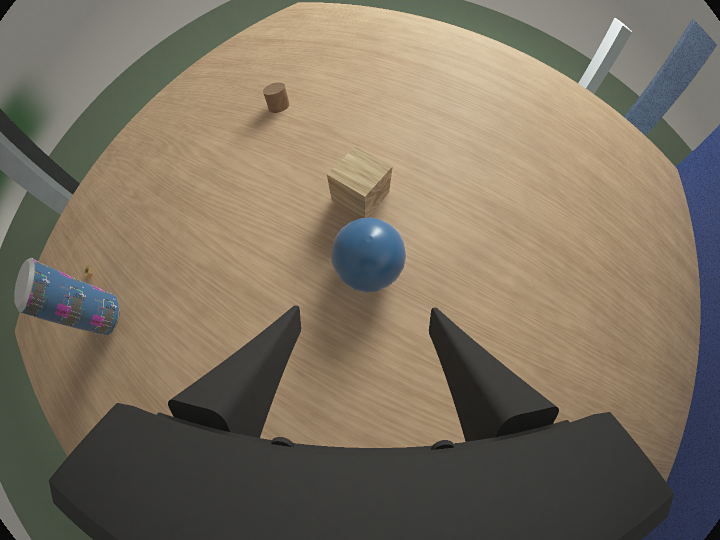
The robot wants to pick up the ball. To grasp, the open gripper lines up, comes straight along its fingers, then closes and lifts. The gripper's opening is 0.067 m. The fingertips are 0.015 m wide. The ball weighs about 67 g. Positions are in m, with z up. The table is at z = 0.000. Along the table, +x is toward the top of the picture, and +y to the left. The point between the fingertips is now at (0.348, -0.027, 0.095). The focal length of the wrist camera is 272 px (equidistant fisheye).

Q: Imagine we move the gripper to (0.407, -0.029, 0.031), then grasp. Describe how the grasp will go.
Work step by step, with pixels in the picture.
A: Open fingertips: (325, 255) and (408, 257)
Their height above the table: 0.031 m
Way in: clear.
The fingers overlap it by 0.028 m from their tips.
Width at the pads: 0.059 m
Once gripped, the pads press on it about 5° from head-on.
Weight: about 67 g
Center of mass: (368, 254)
The pads can hold that.
Answer: It's held firmly, and lifts cleanly.
